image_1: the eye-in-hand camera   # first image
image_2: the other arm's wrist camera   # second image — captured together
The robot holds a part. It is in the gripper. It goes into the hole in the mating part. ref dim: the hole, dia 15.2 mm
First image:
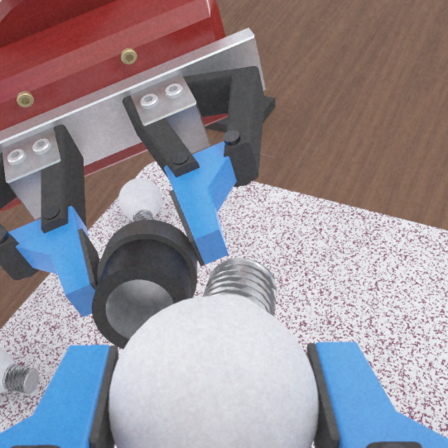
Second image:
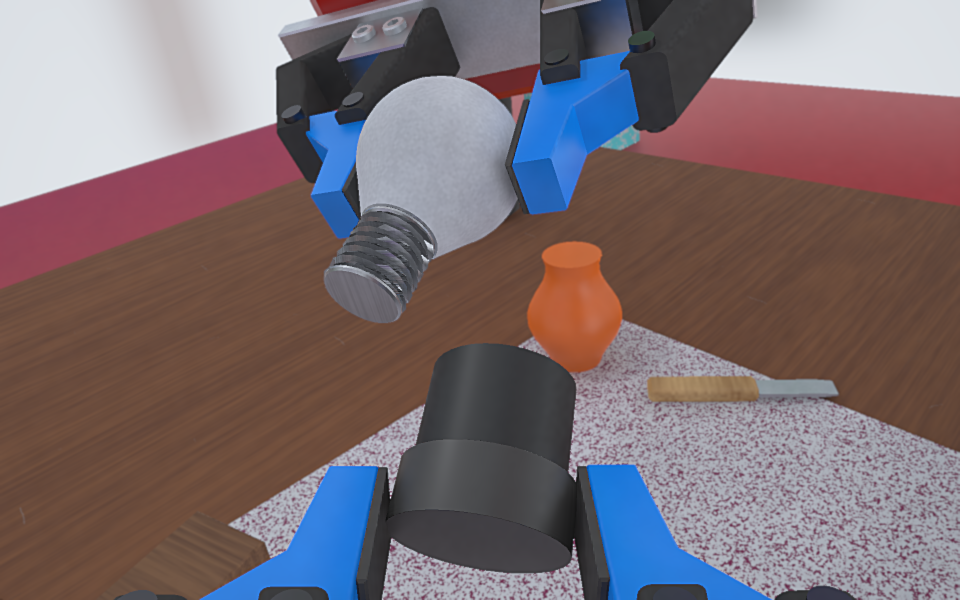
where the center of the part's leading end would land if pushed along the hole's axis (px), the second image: x=343, y=350
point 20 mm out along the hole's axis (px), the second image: x=522, y=276
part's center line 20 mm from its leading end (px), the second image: x=414, y=209
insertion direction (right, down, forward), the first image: [0.01, -0.33, 0.94]

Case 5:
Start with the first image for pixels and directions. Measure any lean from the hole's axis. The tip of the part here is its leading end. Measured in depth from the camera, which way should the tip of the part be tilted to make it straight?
Away from the camera

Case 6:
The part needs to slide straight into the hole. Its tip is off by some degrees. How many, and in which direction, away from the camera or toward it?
5 degrees, toward the camera.
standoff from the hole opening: 10 mm

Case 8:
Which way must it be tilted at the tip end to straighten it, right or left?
left

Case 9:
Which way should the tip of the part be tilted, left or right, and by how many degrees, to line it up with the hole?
Left, 11 degrees
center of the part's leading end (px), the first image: x=242, y=286
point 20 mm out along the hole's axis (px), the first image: x=128, y=365
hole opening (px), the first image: x=140, y=310

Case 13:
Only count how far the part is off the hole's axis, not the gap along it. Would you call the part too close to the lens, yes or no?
Yes

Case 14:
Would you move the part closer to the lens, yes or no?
No
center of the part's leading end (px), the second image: x=361, y=297
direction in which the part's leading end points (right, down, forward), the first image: [0.20, -0.39, 0.90]
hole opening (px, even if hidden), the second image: x=504, y=382
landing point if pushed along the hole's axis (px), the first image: x=240, y=265
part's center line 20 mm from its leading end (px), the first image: x=226, y=350
